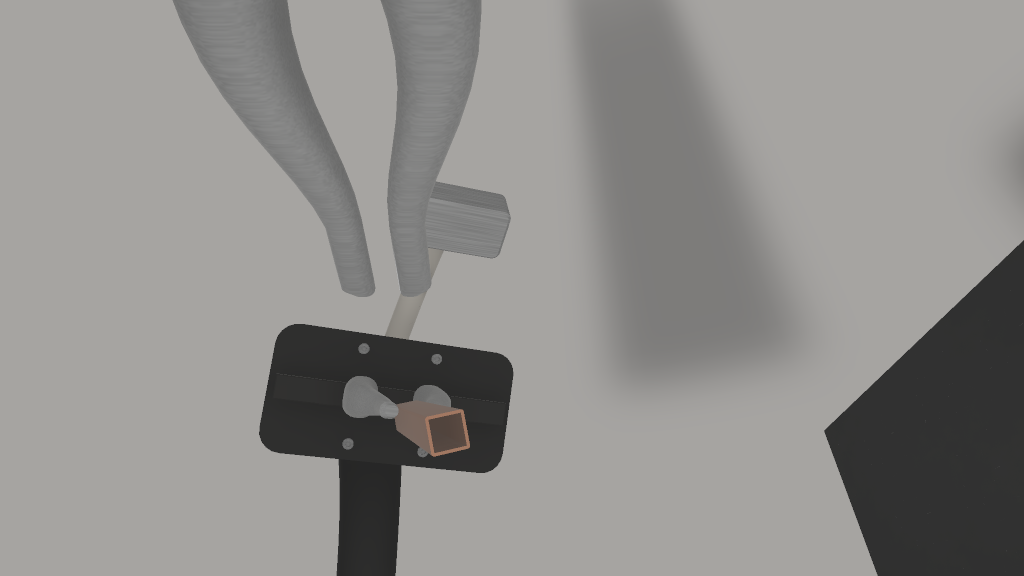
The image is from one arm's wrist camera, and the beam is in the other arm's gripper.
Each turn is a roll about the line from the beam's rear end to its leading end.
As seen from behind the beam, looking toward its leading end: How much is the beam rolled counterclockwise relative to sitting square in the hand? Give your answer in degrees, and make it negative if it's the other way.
-19

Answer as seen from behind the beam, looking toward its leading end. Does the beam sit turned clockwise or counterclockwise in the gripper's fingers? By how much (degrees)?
Clockwise, 19°
